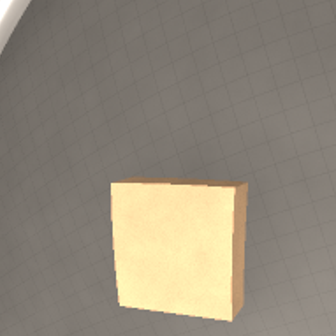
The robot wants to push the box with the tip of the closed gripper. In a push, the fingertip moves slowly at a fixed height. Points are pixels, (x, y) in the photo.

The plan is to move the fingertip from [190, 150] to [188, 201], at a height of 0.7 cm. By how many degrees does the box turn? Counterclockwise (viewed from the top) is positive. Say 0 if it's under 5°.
0
